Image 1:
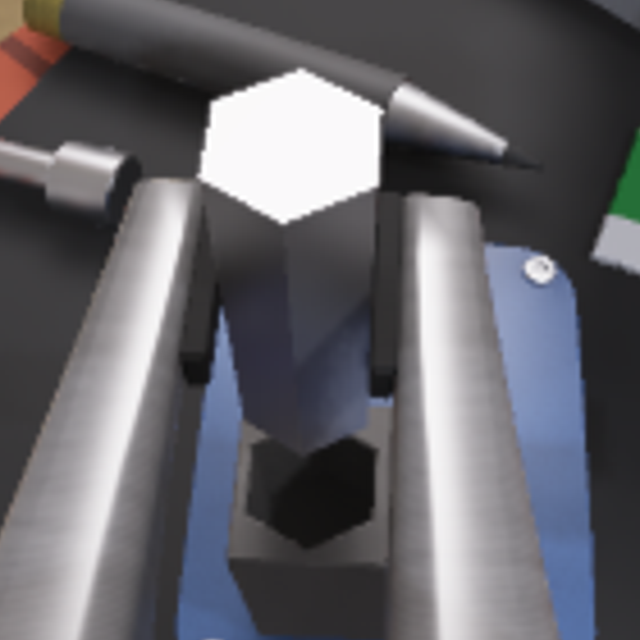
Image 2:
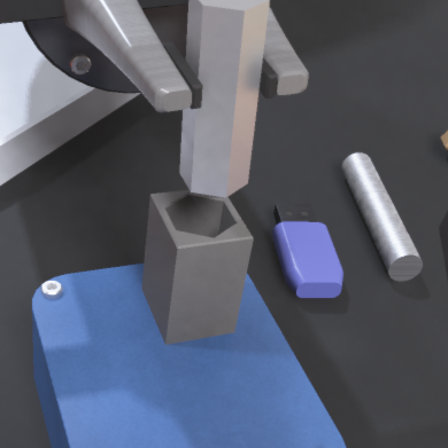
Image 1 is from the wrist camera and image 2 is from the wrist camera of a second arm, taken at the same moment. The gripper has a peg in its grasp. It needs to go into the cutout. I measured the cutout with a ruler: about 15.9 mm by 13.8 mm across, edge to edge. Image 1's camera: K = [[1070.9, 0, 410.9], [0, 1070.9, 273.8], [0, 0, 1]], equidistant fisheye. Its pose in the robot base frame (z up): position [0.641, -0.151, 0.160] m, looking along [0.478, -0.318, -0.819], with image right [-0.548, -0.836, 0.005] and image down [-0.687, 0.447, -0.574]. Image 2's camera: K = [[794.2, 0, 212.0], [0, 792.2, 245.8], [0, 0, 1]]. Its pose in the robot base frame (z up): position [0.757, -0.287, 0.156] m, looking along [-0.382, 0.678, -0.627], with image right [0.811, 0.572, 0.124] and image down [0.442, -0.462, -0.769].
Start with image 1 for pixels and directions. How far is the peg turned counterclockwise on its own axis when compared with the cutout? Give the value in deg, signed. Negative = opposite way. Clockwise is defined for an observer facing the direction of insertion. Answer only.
0
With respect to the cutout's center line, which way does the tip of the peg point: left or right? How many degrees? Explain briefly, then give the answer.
Tip at [307, 392]
30 mm back along its center line: [296, 212]
If it were straight, that would be at [278, 204]
The difference has a component of 16.3 px right
At about 12.97 px/mm, that's 16.3 / 12.97 = 1.3 mm
Its back end leans asin(1.3 / 30) = 2° that way, so its tip points left
Final answer: Left, 2 degrees
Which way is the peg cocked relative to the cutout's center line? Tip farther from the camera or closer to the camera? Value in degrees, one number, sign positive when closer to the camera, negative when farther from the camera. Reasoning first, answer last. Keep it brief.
Tip at [307, 392]
30 mm back along its center line: [296, 212]
If it were straight, that would be at [278, 204]
The difference has a component of 10.2 px closer to the camera
At about 10.09 px/mm, that's 10.2 / 10.09 = 1.0 mm
Its back end leans asin(1.0 / 30) = 2° that way, so its tip points farther from the camera
Final answer: -2
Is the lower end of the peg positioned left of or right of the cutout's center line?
Right
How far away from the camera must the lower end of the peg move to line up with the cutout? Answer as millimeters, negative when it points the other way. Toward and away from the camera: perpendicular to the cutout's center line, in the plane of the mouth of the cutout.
-4.0
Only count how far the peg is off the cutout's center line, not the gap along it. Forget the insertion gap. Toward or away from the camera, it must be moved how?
Toward the camera
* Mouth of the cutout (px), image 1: [311, 481]
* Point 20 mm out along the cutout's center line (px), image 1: [294, 393]
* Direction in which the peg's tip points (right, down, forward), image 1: [-0.05, 0.55, 0.83]
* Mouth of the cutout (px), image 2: [201, 214]
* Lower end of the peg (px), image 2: [213, 178]
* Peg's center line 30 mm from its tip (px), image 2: [225, 39]
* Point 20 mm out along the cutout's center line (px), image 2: [212, 135]
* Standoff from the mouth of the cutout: 12.5 mm
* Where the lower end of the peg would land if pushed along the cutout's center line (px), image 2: [206, 226]
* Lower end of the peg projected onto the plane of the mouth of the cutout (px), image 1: [316, 446]
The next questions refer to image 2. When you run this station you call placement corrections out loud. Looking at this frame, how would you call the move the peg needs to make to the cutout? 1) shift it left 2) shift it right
1
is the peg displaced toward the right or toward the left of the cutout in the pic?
toward the right
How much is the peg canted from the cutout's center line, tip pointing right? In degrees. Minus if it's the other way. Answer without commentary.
3
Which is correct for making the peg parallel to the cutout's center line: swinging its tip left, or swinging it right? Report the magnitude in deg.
Left, 3 degrees
